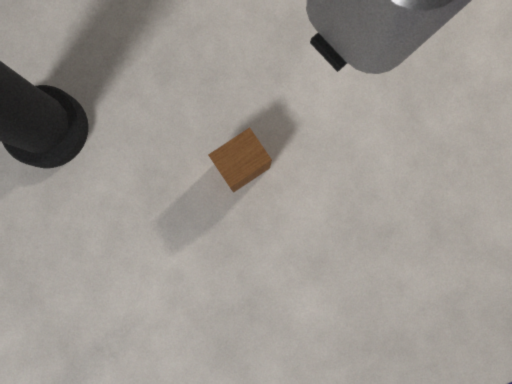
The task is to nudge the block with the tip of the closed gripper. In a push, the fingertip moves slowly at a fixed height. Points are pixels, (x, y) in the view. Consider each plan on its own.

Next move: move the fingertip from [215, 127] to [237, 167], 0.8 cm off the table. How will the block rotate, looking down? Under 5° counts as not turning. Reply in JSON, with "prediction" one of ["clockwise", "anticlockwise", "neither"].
{"prediction": "anticlockwise"}

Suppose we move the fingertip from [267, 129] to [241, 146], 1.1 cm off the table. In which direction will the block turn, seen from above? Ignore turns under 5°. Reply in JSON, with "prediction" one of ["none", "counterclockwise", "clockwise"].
{"prediction": "counterclockwise"}

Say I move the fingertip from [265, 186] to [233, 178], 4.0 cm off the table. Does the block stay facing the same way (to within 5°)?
No

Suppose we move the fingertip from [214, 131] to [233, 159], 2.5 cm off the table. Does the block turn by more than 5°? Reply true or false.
true

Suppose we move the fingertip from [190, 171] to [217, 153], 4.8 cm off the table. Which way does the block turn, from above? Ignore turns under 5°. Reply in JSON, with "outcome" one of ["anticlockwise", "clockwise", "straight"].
{"outcome": "clockwise"}

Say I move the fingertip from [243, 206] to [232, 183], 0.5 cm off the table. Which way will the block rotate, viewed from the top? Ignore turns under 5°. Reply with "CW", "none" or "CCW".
CW
